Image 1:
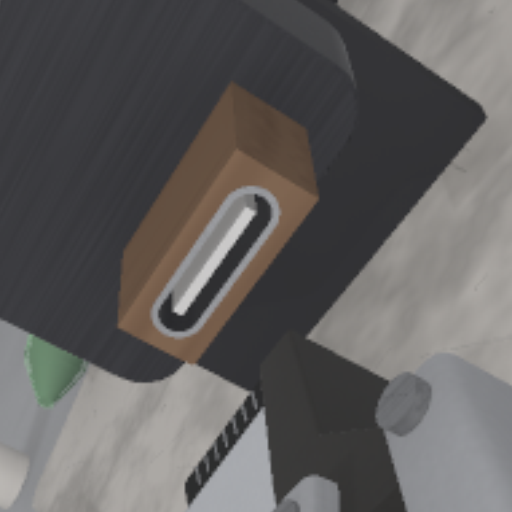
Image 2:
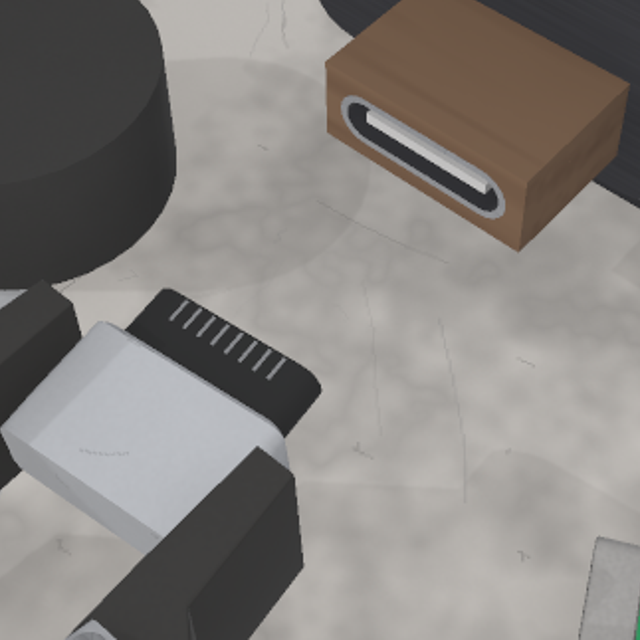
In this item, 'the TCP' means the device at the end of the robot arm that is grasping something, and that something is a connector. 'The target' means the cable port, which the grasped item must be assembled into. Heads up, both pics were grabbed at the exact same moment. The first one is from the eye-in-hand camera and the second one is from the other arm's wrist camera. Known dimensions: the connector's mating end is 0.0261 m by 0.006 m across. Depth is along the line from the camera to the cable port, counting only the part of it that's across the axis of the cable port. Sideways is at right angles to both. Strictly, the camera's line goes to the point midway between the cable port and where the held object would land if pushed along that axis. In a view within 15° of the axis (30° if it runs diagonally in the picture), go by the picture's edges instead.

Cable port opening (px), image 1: (213,266)
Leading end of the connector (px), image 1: (246,430)
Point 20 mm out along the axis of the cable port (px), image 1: (215,341)
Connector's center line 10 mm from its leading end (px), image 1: (259,478)
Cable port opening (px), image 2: (420,156)
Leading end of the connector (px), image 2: (240,339)
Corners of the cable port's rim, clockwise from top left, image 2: (348,95), (498,187), (495,218), (348,127)
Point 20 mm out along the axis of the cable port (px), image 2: (324,242)
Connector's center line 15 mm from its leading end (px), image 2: (166,425)
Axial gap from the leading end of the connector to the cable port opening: 36 mm
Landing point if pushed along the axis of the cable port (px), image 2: (418,177)
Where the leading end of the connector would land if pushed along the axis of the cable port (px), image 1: (237,280)

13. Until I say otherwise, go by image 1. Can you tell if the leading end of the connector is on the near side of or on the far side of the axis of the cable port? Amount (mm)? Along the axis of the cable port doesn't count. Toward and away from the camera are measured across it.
3 mm to the far side

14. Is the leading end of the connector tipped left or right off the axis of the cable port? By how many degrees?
6 deg left

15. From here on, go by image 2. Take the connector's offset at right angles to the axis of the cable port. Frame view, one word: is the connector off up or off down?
down

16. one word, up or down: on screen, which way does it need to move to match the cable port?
up
